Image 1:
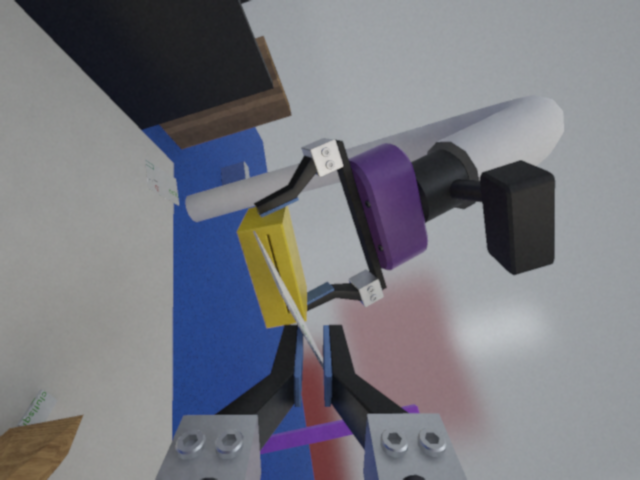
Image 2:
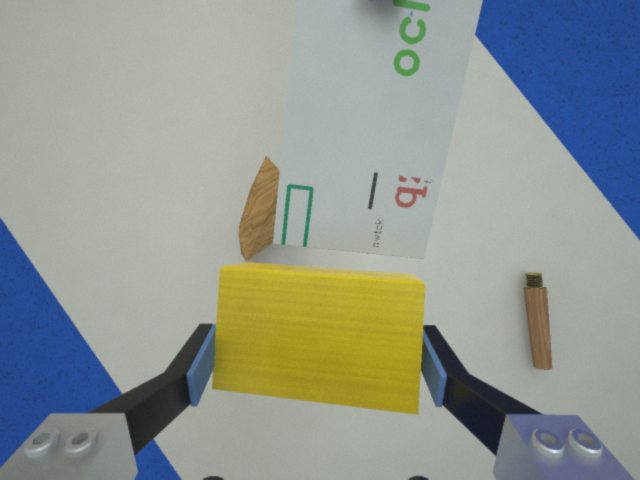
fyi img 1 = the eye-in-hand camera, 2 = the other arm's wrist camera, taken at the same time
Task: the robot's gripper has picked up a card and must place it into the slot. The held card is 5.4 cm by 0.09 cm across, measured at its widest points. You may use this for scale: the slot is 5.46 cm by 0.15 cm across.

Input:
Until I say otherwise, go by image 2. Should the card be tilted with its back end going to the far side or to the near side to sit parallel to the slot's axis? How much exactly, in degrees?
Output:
far side, 17 degrees
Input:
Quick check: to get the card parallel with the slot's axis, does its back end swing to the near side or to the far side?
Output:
far side
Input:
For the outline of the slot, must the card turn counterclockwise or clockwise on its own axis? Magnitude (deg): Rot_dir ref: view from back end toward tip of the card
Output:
clockwise, 13 degrees
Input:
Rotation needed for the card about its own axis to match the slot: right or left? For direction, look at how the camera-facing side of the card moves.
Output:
left
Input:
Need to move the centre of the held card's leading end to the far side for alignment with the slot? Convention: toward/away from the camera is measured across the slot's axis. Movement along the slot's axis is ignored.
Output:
yes
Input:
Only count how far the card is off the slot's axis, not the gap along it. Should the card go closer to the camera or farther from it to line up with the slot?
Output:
Farther
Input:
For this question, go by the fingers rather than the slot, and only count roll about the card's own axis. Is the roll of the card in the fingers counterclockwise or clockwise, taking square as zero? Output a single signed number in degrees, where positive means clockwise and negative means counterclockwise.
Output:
-26
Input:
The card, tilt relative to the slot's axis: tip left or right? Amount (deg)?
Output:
left, 5 degrees
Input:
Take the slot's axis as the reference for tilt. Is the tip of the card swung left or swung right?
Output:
It's swung left.
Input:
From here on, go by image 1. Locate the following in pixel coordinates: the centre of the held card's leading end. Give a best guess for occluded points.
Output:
(276, 271)
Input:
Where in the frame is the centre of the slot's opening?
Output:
(278, 276)
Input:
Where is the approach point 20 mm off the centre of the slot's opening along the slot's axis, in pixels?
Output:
(275, 294)
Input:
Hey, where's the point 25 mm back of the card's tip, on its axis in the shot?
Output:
(284, 288)
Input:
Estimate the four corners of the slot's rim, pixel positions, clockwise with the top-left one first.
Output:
(266, 236), (269, 236), (289, 311), (287, 312)
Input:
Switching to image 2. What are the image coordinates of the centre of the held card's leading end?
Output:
(350, 251)
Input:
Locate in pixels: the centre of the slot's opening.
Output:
(328, 271)
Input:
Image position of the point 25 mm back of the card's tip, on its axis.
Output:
(361, 180)
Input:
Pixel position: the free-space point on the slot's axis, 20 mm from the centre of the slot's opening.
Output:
(332, 215)
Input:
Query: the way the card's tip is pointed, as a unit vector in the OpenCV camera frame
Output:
[-0.13, 0.95, 0.27]
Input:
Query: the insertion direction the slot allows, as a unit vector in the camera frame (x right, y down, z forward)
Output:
[-0.06, 1.00, -0.02]
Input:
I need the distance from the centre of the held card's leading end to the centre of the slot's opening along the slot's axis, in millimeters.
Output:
7.7 mm
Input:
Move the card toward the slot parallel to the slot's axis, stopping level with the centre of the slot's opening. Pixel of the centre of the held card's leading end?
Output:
(348, 273)
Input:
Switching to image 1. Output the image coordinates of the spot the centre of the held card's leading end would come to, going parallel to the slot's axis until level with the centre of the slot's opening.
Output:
(277, 265)
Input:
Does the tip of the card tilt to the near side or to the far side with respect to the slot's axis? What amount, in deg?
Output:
far side, 12 degrees
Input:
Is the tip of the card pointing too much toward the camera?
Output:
No
